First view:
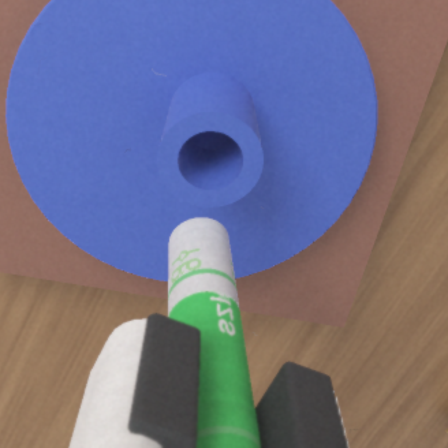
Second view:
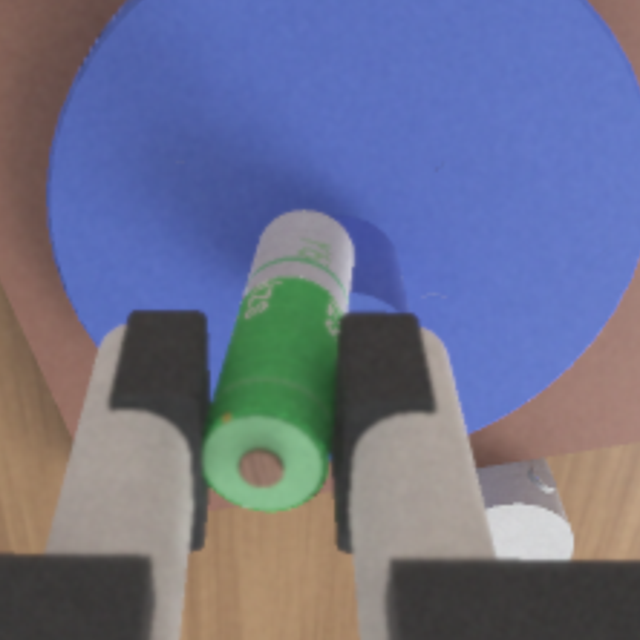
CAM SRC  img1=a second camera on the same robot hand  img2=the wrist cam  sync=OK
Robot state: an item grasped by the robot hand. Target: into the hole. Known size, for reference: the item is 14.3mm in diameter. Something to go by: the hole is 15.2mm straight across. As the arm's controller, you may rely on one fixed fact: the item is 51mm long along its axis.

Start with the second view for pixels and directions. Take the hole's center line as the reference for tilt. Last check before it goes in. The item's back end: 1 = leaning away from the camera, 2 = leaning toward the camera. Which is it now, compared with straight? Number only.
2
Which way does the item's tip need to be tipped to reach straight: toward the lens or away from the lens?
Toward the lens, by 2°.
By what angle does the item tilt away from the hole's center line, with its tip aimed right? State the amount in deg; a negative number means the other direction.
6
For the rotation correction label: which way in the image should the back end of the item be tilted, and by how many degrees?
Right, 6°
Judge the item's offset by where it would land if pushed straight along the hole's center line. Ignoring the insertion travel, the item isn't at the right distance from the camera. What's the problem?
It's too close to the camera.
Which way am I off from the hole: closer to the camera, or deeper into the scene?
Closer to the camera.
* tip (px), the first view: (199, 240)
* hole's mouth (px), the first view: (210, 161)
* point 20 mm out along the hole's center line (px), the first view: (208, 216)
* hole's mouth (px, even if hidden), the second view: (341, 357)
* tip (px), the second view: (305, 253)
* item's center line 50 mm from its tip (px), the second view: (262, 464)
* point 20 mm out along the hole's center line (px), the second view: (348, 435)
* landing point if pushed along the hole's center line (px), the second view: (305, 249)
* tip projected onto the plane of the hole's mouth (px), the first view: (199, 237)
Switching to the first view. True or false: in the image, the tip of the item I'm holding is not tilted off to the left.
False
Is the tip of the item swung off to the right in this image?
No.
